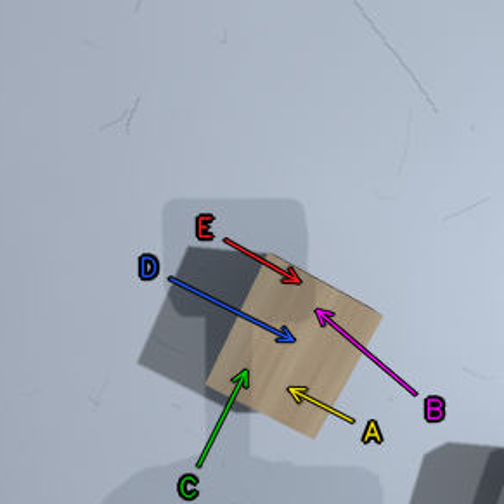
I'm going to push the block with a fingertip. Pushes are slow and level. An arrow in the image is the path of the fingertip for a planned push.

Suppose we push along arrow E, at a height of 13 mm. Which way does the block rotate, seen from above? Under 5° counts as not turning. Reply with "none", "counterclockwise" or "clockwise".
clockwise
